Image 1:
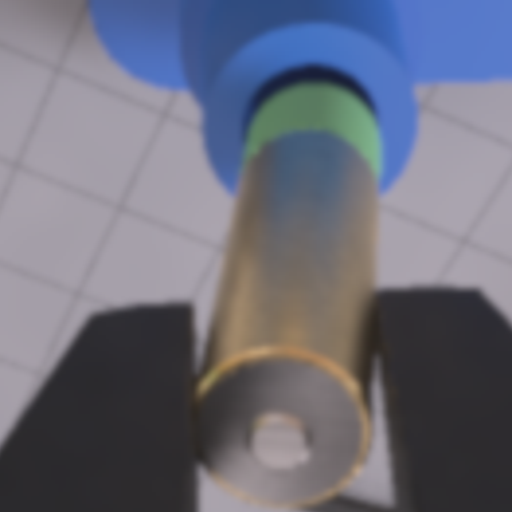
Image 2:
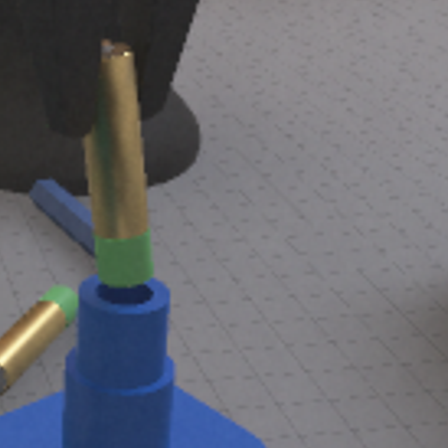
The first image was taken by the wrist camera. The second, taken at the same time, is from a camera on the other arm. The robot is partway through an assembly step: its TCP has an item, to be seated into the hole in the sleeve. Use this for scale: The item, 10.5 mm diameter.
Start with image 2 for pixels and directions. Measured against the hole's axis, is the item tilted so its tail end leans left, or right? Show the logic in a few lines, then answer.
Tip at (126, 276)
30 mm back along its center line: (110, 125)
If it were straight, that would be at (135, 126)
The difference has a component of 24.2 px left
At about 5.57 px/mm, that's 24.2 / 5.57 = 4.3 mm
Its tail end leans asin(4.3 / 30) = 8° that way, so its tip points right
So: Left

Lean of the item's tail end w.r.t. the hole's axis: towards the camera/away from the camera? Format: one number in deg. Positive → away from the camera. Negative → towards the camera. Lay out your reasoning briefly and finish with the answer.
Tip at (126, 276)
30 mm back along its center line: (110, 125)
If it were straight, that would be at (135, 126)
The difference has a component of 0.7 px away from the camera
At about 1.82 px/mm, that's 0.7 / 1.82 = 0.4 mm
Its tail end leans asin(0.4 / 30) = 1° that way, so its tip points towards the camera
So: 1

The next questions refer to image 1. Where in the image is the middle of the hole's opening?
(309, 128)

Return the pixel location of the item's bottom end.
(313, 147)

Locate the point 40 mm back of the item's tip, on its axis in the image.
(284, 398)

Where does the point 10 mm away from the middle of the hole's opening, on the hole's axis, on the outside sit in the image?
(316, 189)

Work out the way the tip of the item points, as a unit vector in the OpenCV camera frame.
[0.12, -0.55, 0.83]

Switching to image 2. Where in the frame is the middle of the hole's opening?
(124, 291)

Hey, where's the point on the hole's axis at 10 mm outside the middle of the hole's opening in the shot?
(127, 243)

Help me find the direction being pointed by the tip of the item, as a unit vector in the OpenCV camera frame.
[0.12, 0.94, 0.31]

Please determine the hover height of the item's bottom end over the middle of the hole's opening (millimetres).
3.2 mm

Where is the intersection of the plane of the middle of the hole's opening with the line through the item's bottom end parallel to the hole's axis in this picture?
(125, 291)

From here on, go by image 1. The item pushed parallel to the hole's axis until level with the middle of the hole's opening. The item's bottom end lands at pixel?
(311, 128)

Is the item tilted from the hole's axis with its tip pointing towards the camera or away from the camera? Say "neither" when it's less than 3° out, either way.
Away

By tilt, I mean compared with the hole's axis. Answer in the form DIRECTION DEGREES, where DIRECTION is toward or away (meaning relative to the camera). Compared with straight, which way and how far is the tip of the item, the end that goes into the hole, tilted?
away 7

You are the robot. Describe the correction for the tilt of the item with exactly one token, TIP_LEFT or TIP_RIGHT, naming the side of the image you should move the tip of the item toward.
TIP_LEFT

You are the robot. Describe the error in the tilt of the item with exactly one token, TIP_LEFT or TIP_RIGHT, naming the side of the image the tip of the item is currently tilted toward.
TIP_RIGHT
